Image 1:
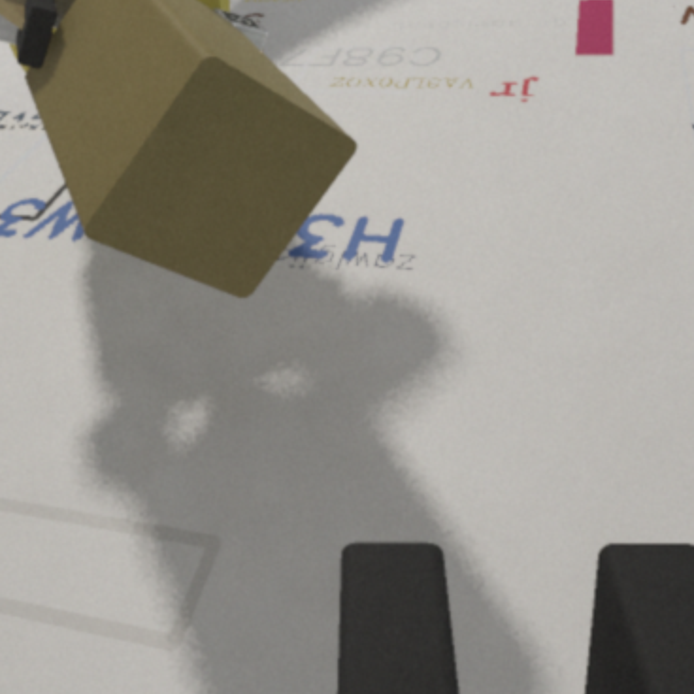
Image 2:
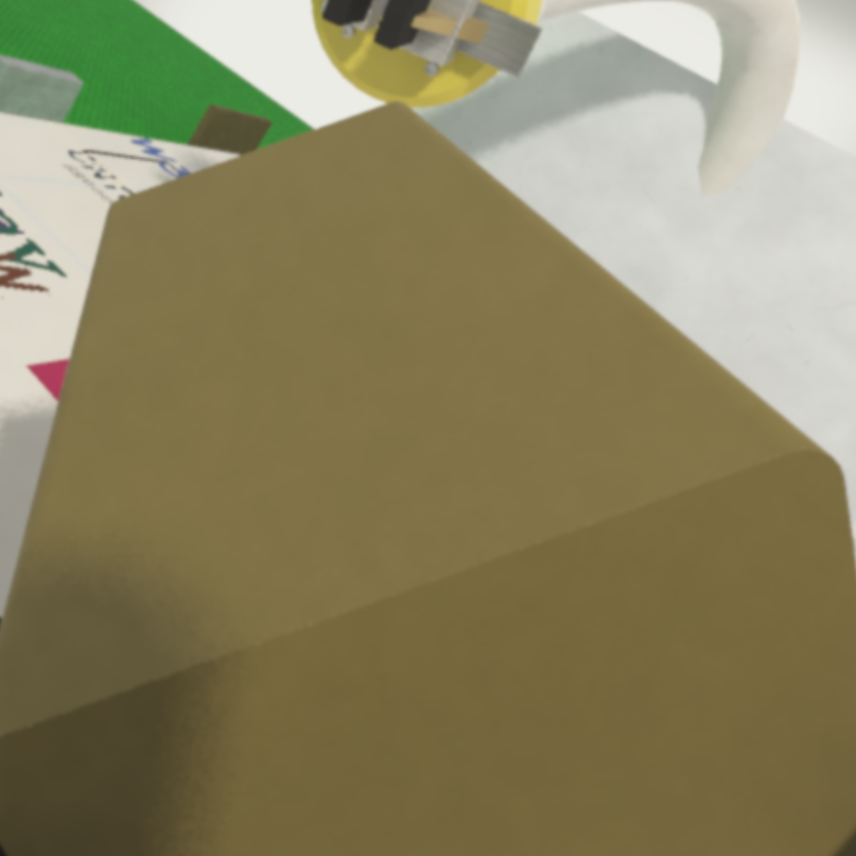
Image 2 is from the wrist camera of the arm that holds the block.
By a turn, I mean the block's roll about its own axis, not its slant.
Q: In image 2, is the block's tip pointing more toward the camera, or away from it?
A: Away

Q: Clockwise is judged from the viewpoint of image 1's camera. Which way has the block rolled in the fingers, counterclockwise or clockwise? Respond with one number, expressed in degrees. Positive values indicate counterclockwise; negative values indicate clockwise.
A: -18

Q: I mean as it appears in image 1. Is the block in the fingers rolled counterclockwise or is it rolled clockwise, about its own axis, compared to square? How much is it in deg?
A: 18° clockwise

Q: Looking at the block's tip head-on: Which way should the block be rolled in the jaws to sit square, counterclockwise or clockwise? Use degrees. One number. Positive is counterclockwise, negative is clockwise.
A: 18

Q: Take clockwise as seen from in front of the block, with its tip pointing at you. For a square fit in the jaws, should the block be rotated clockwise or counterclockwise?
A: Counterclockwise
